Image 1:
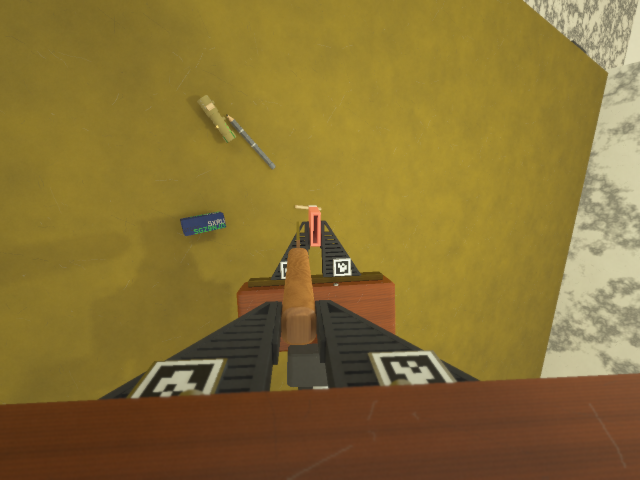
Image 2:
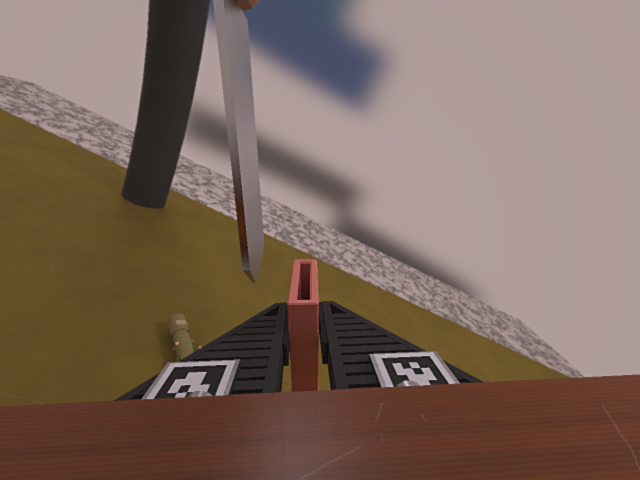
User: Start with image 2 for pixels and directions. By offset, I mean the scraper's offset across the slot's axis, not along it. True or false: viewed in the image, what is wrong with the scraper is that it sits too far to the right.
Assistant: False
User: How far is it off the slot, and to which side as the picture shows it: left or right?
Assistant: 15.6 mm to the left
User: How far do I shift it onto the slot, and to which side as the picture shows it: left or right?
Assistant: 15.6 mm to the right
